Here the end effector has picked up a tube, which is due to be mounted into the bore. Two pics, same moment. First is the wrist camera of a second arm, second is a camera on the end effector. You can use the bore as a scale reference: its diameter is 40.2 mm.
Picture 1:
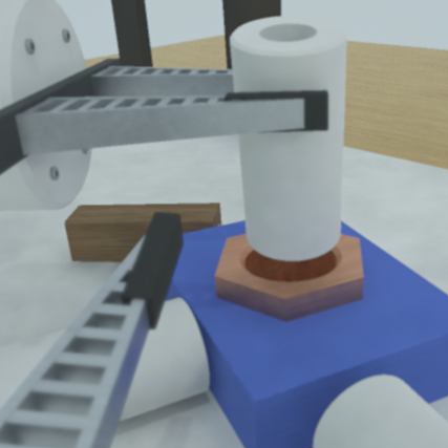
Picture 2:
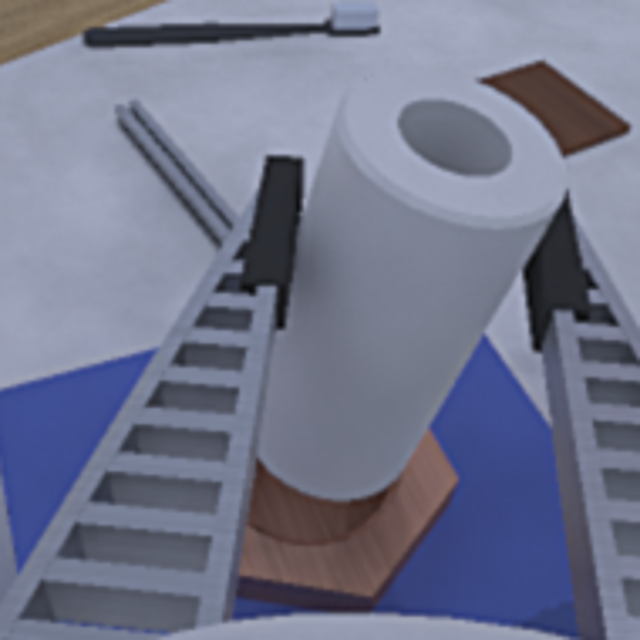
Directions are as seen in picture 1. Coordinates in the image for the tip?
(293, 231)
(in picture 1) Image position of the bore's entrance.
(290, 256)
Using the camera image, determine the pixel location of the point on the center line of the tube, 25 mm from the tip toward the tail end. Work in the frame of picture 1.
(292, 179)
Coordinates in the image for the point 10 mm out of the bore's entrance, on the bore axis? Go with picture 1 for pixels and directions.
(290, 235)
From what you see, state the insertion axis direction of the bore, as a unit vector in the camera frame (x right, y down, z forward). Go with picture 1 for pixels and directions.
[0.03, 0.89, 0.46]
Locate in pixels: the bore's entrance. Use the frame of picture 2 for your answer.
(307, 455)
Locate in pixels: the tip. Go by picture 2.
(328, 417)
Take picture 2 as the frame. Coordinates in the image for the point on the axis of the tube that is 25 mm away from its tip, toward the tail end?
(358, 350)
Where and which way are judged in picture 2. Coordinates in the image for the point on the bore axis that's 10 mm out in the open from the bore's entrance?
(310, 430)
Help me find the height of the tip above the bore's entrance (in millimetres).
13.5
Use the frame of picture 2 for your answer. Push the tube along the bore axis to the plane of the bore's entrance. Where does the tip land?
(323, 451)
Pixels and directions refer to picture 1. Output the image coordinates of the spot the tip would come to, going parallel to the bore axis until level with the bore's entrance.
(293, 260)
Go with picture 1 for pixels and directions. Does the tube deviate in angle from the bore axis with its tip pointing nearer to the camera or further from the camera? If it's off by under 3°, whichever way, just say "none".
Further
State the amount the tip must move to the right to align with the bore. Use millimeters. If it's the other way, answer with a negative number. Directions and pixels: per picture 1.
-1.4
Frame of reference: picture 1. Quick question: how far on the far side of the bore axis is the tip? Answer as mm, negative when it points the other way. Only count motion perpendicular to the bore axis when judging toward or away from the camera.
-3.7
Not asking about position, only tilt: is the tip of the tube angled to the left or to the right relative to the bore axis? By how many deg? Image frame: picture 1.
0°
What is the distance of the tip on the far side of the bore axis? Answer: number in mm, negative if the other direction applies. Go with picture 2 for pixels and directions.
+1.6
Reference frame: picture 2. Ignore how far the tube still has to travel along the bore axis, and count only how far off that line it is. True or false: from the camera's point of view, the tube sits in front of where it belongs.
False
